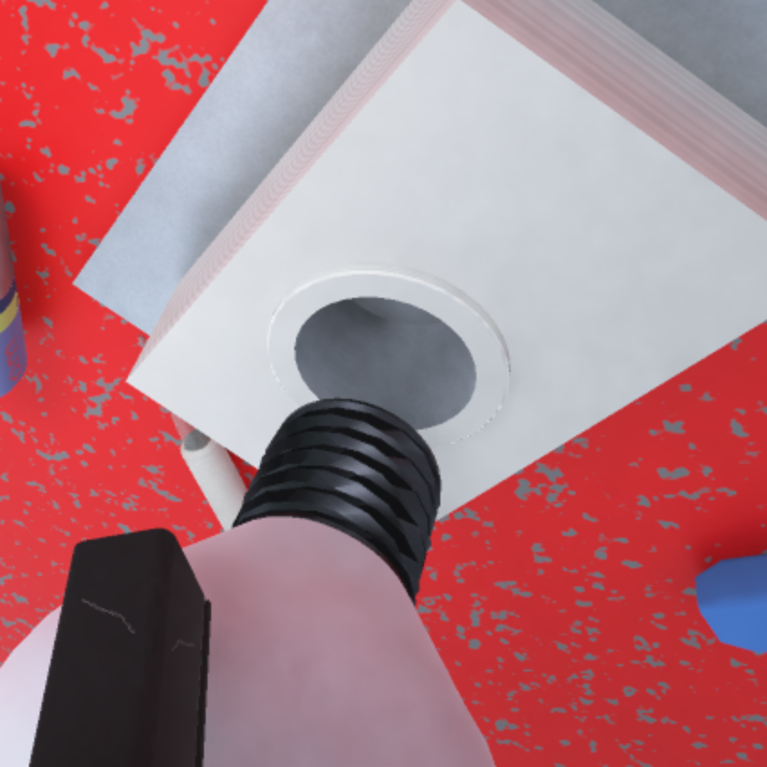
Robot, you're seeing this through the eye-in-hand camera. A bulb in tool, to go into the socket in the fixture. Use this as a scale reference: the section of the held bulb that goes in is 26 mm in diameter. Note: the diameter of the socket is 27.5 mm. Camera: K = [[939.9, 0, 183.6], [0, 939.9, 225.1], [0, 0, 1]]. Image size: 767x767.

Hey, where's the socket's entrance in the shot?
[382, 367]

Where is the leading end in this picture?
[355, 464]

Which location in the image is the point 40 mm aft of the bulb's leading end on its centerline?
[277, 689]

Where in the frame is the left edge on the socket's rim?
[295, 343]

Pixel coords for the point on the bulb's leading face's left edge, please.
[280, 439]

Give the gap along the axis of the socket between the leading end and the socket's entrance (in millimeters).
11.7 mm

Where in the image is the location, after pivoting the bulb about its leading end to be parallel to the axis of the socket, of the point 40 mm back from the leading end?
[291, 724]

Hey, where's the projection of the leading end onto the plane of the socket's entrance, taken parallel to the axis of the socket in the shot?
[369, 408]

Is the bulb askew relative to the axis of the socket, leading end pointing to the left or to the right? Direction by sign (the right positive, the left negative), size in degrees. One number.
3

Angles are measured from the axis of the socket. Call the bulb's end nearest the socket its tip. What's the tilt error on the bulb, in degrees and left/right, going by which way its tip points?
3° right

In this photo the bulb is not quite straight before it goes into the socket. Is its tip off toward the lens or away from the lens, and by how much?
Away from the lens, 8°

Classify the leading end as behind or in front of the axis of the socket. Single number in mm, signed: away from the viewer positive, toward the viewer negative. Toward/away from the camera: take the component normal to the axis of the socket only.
9.6

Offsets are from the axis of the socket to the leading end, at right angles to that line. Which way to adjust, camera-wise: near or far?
Near.

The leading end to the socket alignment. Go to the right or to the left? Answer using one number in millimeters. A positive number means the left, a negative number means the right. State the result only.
-0.4

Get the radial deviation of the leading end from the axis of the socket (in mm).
9.6 mm
